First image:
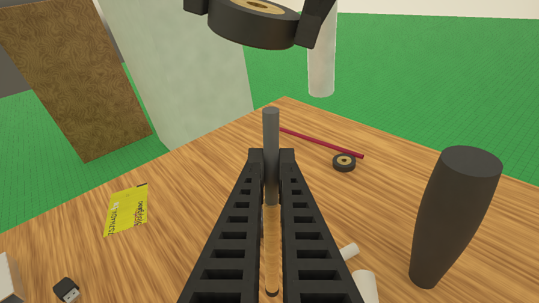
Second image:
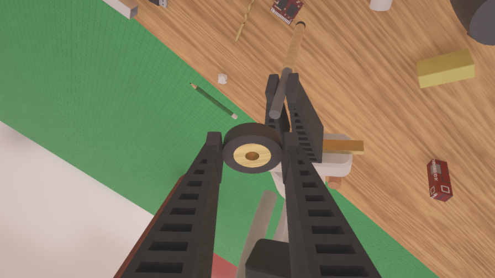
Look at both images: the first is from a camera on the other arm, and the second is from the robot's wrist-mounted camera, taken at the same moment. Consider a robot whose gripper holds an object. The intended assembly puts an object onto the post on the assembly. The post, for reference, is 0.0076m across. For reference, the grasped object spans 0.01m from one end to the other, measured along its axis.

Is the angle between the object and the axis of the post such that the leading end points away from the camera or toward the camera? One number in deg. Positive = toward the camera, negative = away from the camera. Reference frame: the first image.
-4

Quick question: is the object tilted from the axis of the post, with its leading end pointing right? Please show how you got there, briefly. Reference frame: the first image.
Leading end at (251, 34)
10 mm back along its center line: (257, 5)
If it were straight, that would be at (250, 4)
The difference has a component of 6.5 px right
At about 2.81 px/mm, that's 6.5 / 2.81 = 2.3 mm
Its rear end leans asin(2.3 / 10) = 13° that way, so its leading end points left
Final answer: No

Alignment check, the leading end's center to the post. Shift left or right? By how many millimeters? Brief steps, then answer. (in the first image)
Leading end at (251, 34), post at (270, 110)
Gap along the axis ≈ 29.8 mm
Pushed straight on, it lands at (255, 106)
Its miss has a component of 15.6 px left
Scale that way ≈ 2.29 px/mm
Offset = 15.6 / 2.29 = 6.8 mm
Final answer: Right, 6.8 mm

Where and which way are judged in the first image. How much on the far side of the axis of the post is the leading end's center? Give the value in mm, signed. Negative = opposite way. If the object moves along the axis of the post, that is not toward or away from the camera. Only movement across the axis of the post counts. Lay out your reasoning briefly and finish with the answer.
The first image: leading end at (251, 34), post at (270, 110)
The second image: leading end at (252, 142), post at (274, 114)
Let g be the gap along the axis, d the offset away from the first image's camera, and s the offset to the right in the first image
s ≈ -6.8 mm
In the first image it looks 28.4 mm out along the axis: 0.9 g + 0.43 d + 0.01 s = 28.4
In the second image it looks 18.8 mm out along the axis: 0.66 g - 0.7 d - 0.29 s = 18.8
Solving: g = 29.7 mm, d = 4.0 mm
Final answer: 4.0
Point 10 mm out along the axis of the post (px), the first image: (270, 87)
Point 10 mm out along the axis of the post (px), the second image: (271, 124)
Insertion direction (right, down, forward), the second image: [0.26, -0.70, 0.66]
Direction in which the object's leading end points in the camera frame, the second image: [0.02, -0.73, 0.68]
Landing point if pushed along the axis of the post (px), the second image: (263, 110)
